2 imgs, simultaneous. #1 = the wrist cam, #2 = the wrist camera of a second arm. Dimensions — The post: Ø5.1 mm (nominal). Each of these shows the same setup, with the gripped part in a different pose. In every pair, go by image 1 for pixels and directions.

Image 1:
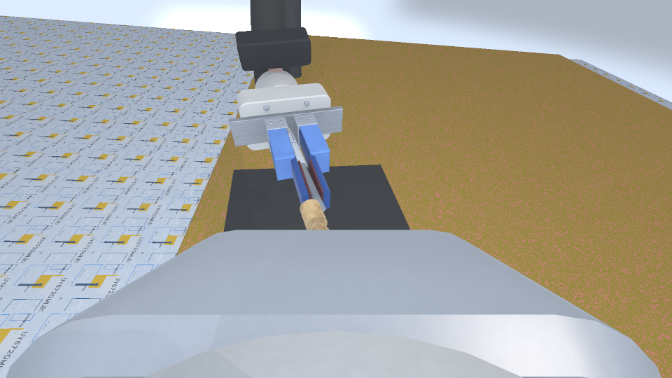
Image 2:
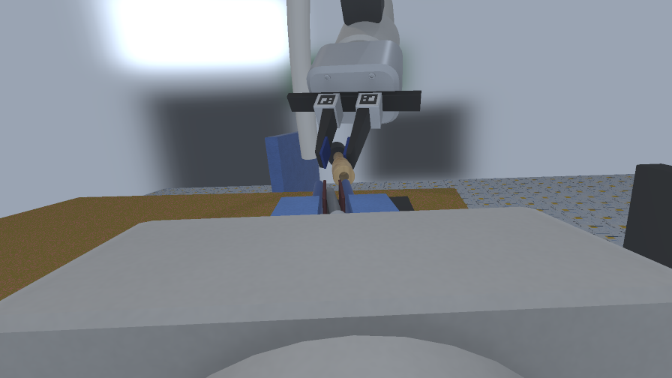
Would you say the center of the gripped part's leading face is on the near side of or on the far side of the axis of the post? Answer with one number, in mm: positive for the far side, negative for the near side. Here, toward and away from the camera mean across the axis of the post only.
-9.5
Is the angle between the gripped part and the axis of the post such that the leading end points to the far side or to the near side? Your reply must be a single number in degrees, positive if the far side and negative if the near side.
5
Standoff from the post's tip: 2.0 mm

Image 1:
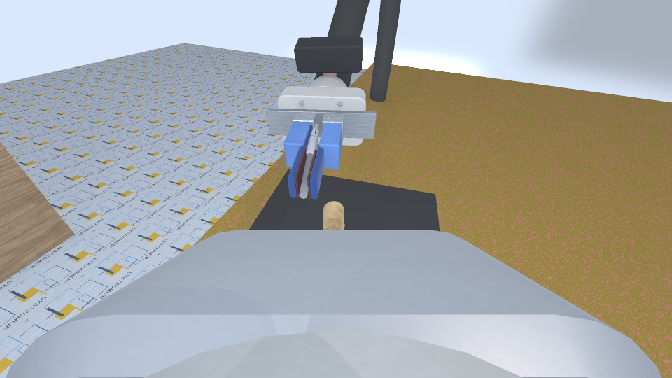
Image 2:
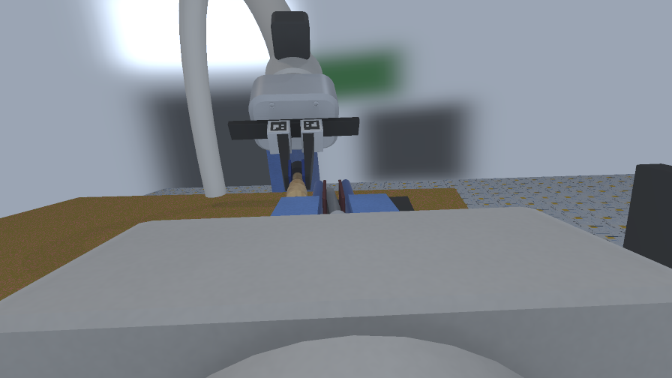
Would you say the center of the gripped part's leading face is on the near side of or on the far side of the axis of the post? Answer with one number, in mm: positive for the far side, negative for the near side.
3.5
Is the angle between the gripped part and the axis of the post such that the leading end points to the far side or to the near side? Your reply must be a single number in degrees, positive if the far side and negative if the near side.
4
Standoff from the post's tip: 5.6 mm
